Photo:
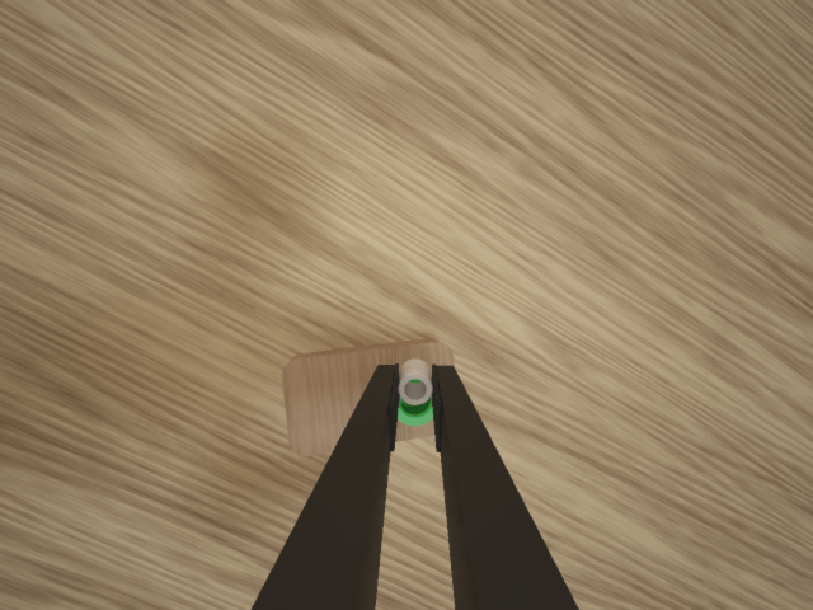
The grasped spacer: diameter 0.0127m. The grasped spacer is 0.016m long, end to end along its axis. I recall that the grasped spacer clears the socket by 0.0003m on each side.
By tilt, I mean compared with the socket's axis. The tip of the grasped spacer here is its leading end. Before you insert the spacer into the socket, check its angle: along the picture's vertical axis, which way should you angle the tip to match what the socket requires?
Down

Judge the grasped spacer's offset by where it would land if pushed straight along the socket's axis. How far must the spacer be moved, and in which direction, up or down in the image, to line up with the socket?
11.5 mm down

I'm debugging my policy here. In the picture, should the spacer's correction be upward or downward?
Downward

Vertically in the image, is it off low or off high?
High

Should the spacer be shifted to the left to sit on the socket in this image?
No

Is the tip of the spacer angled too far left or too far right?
Too far right

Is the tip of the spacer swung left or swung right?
It's swung right.

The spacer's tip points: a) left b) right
b
